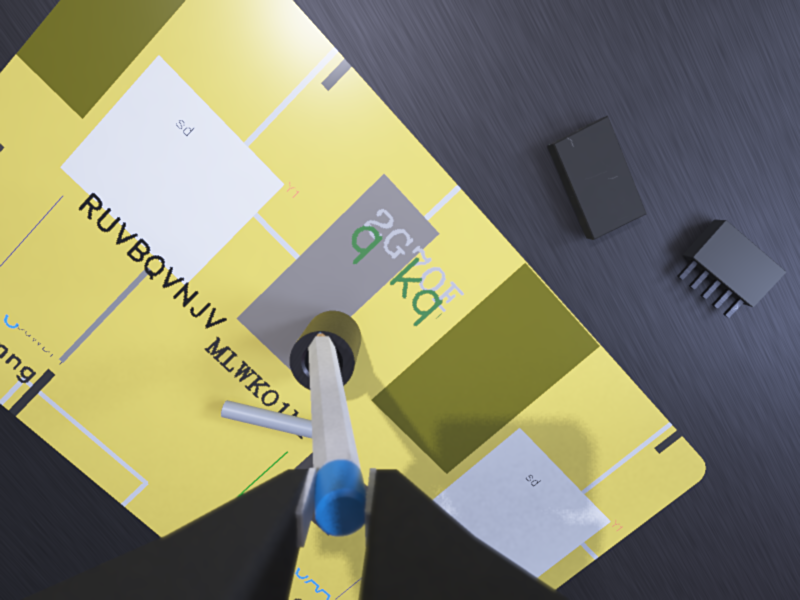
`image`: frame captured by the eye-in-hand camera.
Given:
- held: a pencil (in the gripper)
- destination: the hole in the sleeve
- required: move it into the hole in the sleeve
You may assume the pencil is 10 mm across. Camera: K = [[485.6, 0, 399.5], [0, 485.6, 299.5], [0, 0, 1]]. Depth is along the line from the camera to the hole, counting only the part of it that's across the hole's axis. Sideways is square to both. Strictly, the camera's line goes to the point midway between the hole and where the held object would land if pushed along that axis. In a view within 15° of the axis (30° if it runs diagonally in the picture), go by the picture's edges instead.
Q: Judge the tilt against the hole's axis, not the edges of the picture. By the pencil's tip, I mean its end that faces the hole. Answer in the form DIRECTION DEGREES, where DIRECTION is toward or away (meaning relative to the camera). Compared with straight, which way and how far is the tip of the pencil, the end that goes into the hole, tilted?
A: away 5

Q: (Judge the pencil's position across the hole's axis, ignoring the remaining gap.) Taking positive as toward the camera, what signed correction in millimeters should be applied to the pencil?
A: -14 mm

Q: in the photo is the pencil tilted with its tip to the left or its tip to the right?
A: left
